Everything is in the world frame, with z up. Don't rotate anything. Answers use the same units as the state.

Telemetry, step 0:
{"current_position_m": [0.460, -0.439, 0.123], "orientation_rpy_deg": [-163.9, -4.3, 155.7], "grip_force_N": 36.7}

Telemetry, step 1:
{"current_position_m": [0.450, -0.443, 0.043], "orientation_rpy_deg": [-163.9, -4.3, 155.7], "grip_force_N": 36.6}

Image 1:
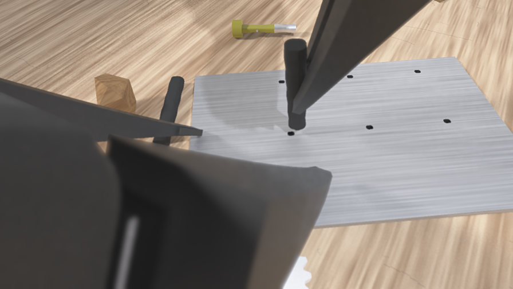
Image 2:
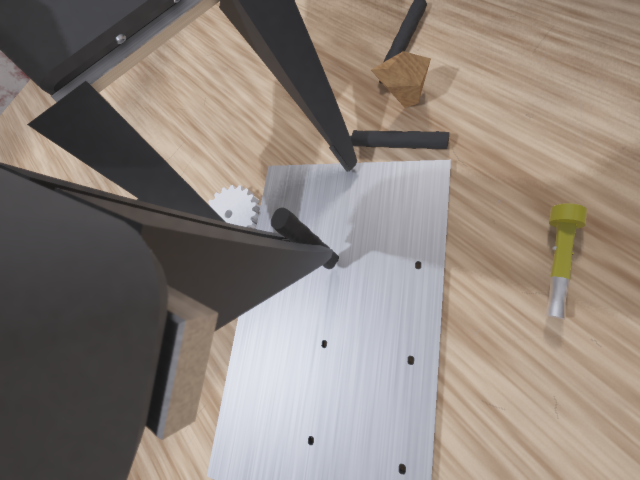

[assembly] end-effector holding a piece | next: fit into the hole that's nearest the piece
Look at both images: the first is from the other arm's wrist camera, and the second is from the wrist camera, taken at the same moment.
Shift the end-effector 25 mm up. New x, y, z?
[0.450, -0.443, 0.068]

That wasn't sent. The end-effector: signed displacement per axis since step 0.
[-0.010, -0.004, -0.080]
